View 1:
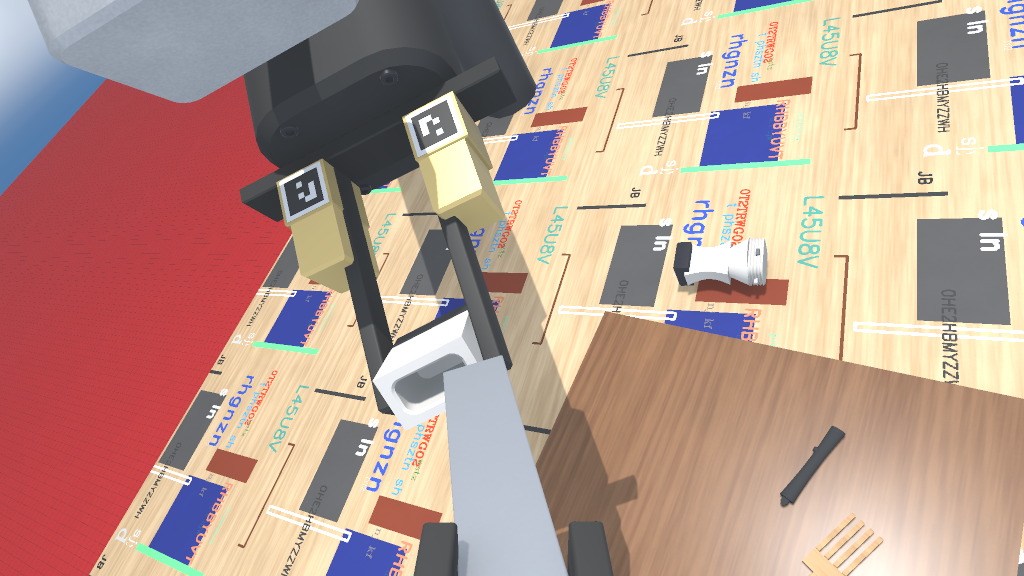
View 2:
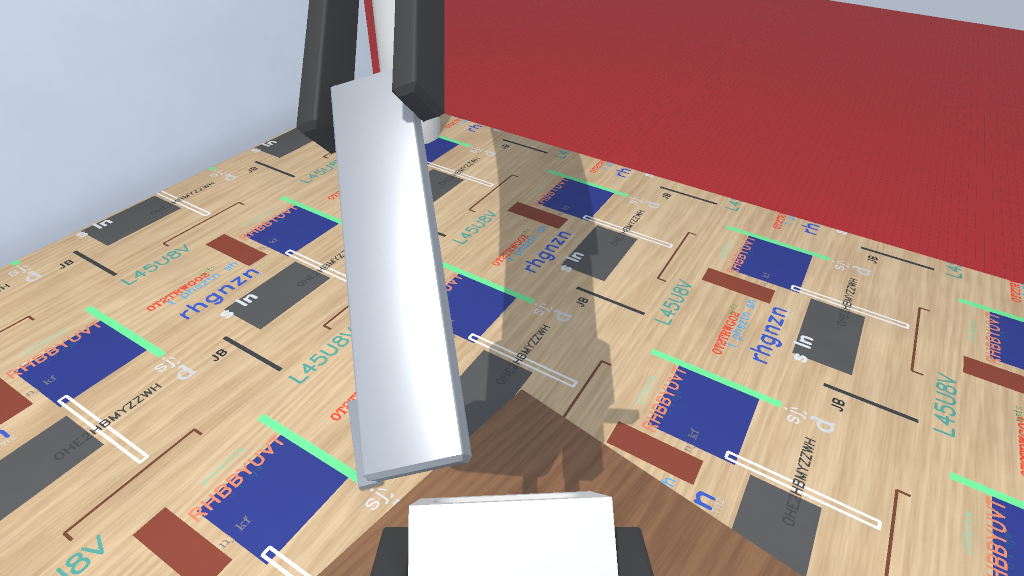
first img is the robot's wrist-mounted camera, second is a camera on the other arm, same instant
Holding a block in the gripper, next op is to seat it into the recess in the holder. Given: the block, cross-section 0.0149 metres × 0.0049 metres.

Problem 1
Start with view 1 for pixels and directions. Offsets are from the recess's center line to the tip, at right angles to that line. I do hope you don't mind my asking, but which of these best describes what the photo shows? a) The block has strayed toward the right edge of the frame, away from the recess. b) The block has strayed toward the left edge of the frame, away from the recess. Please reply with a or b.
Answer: a
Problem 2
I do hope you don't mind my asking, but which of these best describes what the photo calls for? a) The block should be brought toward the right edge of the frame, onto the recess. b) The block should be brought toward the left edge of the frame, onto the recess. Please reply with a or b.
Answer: b
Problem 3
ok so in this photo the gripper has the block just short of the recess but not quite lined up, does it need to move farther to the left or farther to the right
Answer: farther to the left
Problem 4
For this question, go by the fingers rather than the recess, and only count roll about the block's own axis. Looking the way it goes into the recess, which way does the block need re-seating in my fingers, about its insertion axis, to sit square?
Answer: Clockwise
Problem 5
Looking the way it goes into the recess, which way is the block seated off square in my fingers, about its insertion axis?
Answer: Counterclockwise
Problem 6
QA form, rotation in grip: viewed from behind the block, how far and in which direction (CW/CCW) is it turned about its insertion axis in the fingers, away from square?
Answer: 14° CCW
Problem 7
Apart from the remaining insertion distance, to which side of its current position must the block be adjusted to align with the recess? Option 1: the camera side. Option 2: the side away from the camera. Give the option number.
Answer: 2
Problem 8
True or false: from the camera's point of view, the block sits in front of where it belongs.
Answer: True
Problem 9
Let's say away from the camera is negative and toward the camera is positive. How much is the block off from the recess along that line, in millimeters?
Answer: +9 mm
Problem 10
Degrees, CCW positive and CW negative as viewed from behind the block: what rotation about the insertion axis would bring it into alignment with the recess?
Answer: 14°
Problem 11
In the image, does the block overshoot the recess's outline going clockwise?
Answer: Yes.
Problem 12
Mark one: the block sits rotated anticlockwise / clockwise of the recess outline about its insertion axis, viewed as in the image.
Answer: clockwise
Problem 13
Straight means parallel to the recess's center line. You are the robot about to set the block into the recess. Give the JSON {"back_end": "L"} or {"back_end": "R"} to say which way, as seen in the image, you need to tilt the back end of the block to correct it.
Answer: {"back_end": "L"}
